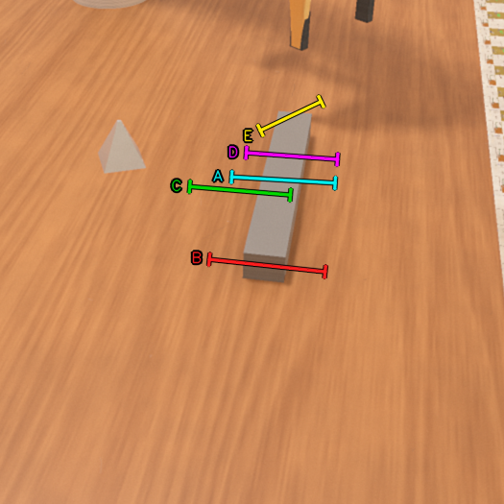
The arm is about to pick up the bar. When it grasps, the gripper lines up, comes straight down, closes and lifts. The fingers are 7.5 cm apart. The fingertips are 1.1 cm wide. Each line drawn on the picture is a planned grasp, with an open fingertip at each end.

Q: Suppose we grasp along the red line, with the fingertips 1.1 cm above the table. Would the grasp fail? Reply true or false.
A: false
